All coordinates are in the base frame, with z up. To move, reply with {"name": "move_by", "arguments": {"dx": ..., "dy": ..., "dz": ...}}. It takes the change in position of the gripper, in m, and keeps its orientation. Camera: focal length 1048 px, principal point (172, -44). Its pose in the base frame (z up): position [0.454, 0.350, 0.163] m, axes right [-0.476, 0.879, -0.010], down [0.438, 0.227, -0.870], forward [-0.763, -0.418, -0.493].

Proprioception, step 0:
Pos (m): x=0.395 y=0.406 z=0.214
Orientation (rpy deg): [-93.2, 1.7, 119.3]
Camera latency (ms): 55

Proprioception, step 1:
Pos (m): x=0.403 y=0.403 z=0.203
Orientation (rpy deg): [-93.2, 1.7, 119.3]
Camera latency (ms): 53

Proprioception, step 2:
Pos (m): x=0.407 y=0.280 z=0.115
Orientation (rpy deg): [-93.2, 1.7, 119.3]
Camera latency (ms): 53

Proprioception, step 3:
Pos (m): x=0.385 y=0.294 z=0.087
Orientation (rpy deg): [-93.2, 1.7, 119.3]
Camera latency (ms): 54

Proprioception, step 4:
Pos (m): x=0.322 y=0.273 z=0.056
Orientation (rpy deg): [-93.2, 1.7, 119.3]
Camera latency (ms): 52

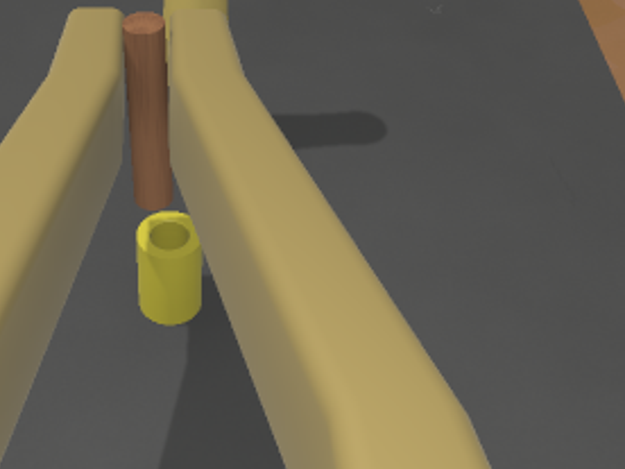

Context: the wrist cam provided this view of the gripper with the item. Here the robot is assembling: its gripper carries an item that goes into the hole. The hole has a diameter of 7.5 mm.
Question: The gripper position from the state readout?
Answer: x=0.322 y=0.273 z=0.056
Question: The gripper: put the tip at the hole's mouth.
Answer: {"name": "move_by", "arguments": {"dx": -0.003, "dy": 0.001, "dz": -0.012}}
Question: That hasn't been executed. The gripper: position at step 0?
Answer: x=0.395 y=0.406 z=0.214
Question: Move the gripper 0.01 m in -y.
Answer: {"name": "move_by", "arguments": {"dx": 0.000, "dy": -0.010, "dz": 0.000}}
